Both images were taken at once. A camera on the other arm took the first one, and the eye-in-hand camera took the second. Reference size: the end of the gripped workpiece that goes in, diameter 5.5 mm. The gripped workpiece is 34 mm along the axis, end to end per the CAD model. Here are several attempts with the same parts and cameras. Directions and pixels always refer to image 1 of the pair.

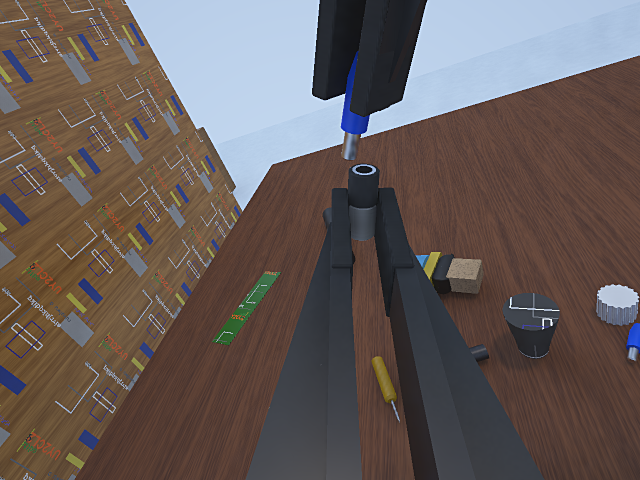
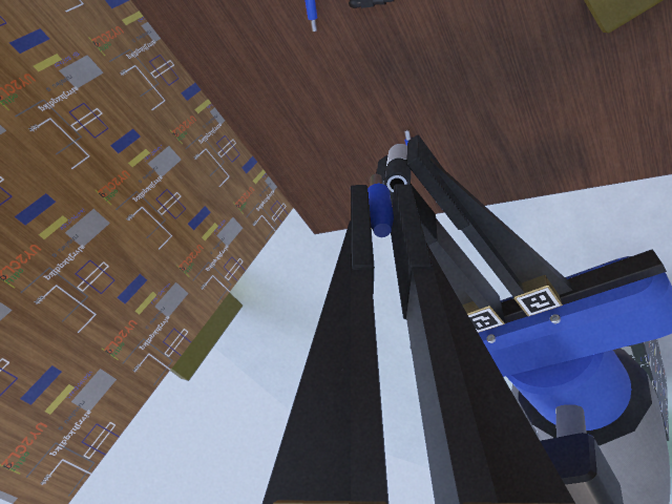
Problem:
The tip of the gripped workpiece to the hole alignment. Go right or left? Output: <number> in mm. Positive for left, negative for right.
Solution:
-5.3

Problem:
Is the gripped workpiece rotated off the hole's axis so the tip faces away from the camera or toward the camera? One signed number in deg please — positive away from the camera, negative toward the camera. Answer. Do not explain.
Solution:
4

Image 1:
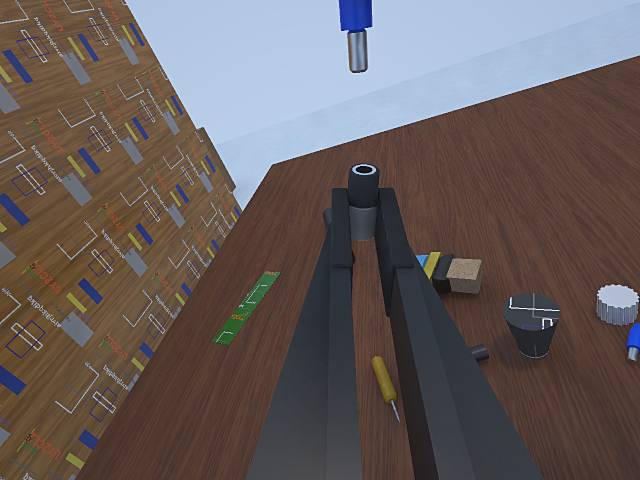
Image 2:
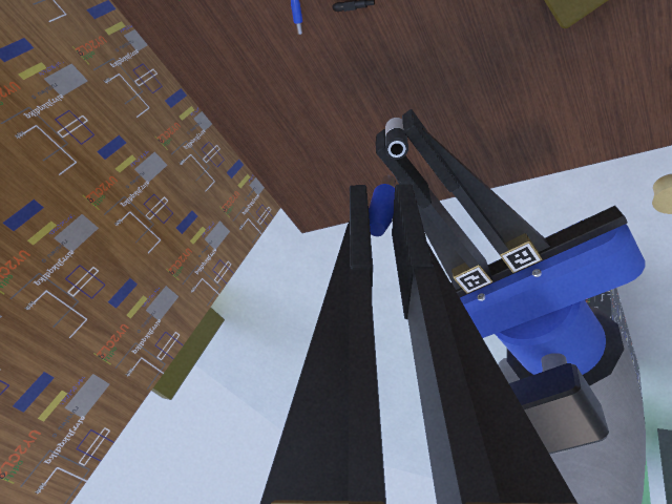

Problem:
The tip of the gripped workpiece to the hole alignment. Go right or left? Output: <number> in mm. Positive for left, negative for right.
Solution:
-2.9

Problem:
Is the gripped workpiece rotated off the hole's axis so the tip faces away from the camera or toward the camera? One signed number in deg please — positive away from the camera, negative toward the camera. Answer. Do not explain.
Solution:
-4

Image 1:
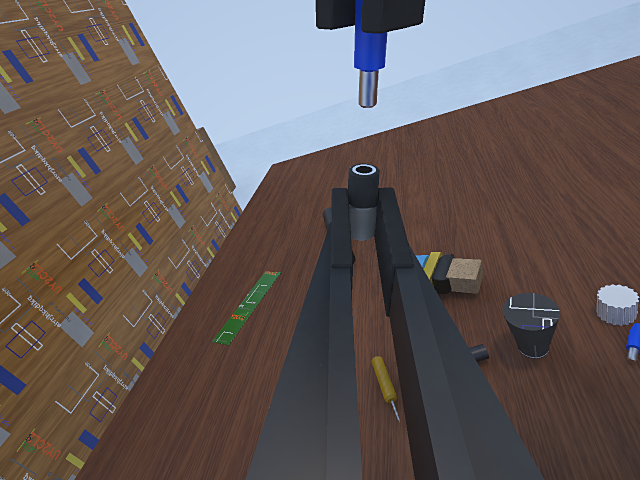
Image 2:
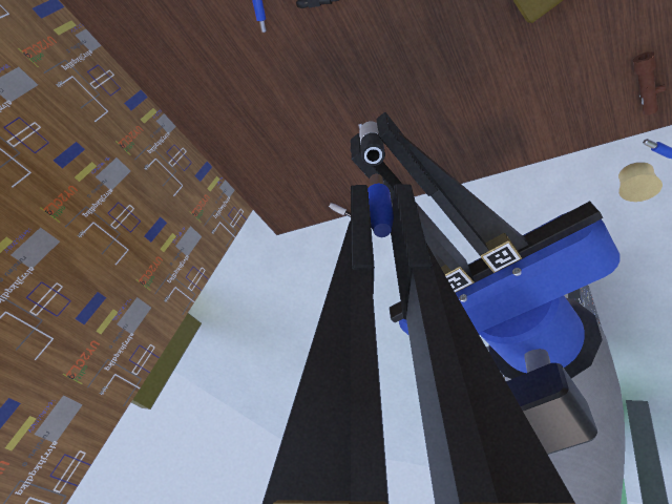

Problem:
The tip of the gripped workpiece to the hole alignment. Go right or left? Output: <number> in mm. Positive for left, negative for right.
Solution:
0.0

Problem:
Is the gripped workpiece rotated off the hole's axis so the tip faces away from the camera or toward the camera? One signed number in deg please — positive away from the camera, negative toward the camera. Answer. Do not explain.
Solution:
0

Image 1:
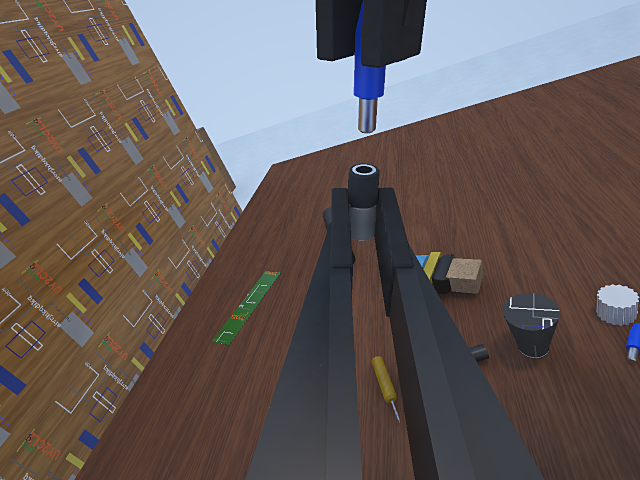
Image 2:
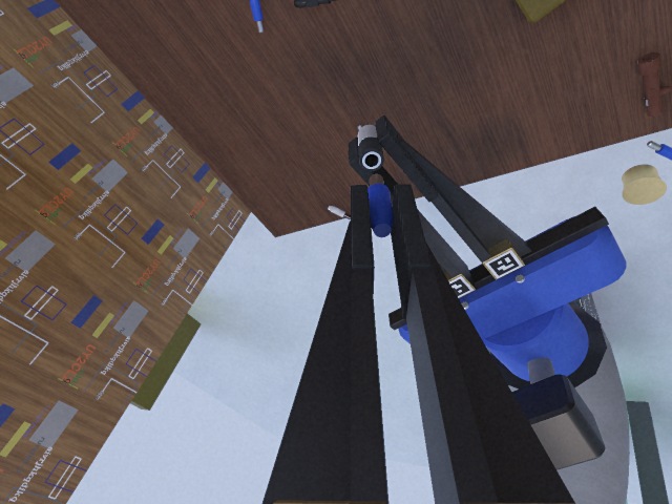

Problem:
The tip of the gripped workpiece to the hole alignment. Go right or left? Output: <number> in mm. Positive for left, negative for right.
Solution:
0.2

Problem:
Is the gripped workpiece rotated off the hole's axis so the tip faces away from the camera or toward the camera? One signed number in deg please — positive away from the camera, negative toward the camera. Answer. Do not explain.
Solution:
0

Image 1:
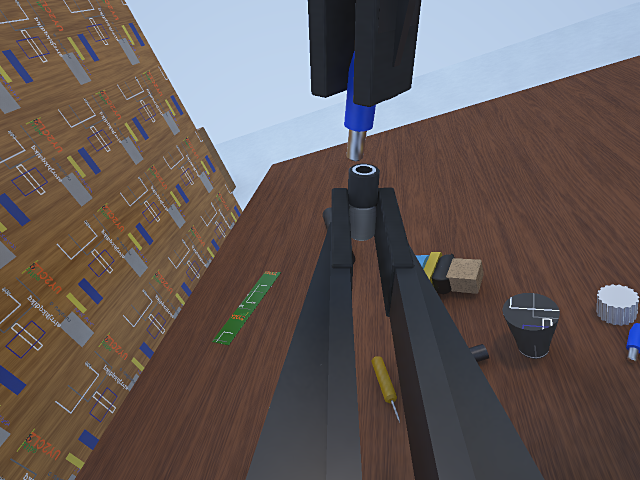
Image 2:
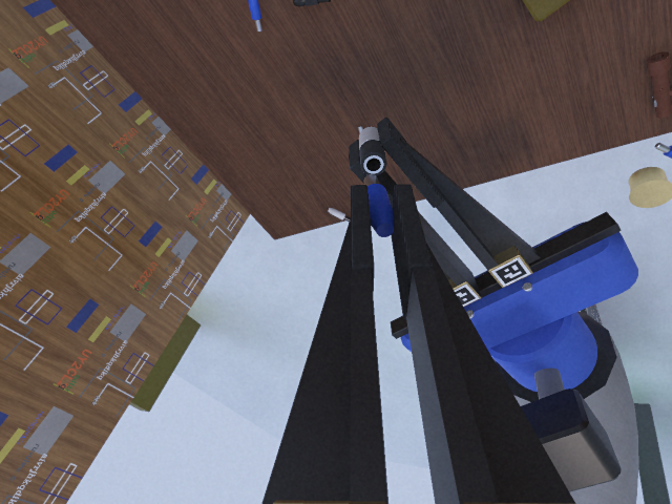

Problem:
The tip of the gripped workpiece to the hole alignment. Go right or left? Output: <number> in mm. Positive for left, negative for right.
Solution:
-3.2

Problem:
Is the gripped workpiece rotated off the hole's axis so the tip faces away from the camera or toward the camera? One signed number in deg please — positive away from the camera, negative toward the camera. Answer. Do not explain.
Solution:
3
